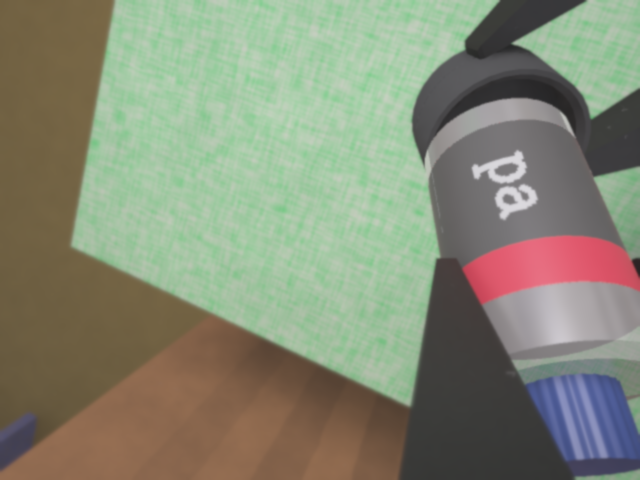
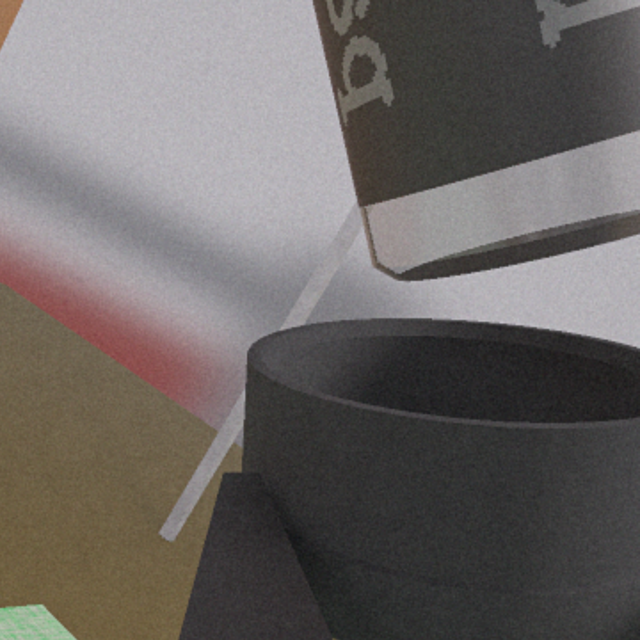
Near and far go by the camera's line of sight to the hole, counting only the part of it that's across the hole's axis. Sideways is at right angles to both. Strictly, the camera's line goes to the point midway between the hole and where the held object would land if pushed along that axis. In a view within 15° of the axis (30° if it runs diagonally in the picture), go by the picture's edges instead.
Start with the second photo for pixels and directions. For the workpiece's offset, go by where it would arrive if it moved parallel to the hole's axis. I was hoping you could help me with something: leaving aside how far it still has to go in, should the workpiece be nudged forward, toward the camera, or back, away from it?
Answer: forward
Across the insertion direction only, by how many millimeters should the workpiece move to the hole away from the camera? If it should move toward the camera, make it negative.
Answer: -7.9 mm
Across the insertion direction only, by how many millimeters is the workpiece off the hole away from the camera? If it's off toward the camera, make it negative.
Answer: +7.9 mm
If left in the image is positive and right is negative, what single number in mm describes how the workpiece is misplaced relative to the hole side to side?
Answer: -6.1 mm
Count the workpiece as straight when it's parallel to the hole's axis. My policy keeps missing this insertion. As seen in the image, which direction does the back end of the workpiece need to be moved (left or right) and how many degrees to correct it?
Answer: Right, 17 degrees
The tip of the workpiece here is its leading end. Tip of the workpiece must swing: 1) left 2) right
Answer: 1
